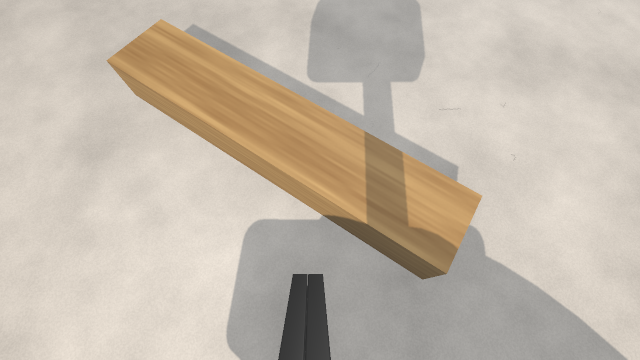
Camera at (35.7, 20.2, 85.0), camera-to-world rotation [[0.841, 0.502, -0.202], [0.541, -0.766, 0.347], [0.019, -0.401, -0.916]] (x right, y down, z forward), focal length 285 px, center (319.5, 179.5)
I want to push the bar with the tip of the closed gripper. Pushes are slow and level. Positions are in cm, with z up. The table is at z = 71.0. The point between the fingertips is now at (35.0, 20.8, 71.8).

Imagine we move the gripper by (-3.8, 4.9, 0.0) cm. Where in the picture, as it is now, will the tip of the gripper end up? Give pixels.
(298, 157)

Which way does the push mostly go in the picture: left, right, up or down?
up

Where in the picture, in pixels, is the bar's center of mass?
(279, 136)

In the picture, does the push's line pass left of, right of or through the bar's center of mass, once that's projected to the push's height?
Right of it

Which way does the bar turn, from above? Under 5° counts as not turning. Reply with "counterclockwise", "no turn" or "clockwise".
counterclockwise
